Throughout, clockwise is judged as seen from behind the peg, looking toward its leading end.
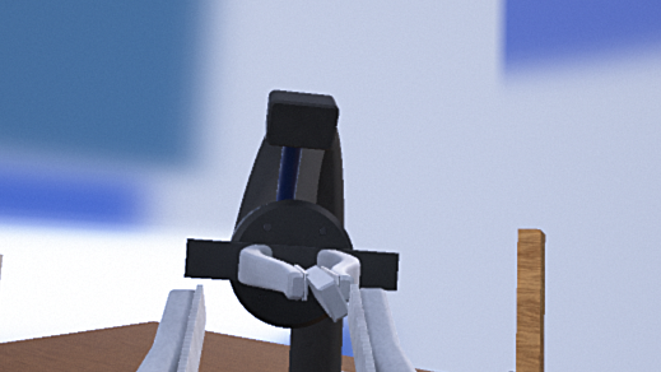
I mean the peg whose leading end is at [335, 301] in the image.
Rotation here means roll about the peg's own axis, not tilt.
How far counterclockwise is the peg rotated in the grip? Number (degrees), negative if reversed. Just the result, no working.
-31
